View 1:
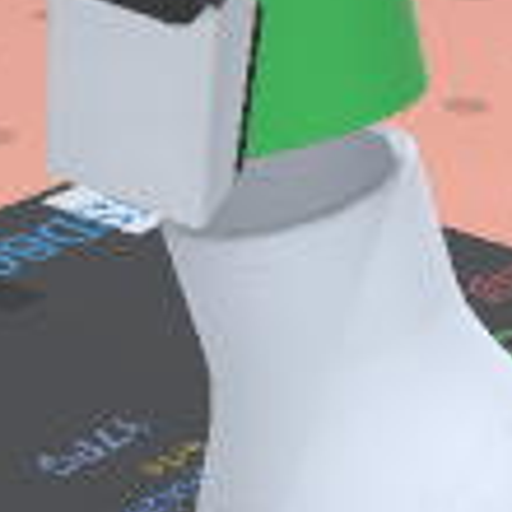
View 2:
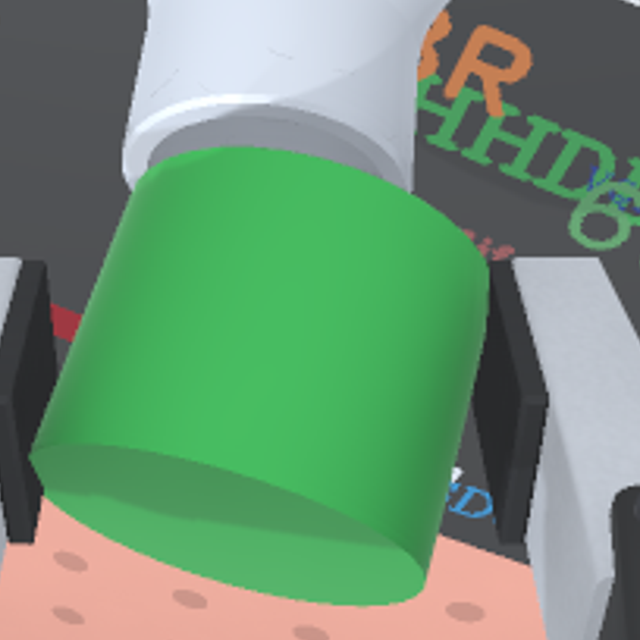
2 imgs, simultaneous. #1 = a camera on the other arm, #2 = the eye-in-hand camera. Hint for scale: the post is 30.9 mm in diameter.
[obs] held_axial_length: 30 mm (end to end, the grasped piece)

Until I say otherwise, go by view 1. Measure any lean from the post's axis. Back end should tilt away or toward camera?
toward

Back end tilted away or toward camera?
away

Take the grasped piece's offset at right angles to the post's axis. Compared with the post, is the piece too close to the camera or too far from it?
Too close

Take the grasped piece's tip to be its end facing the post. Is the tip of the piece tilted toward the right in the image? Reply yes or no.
no
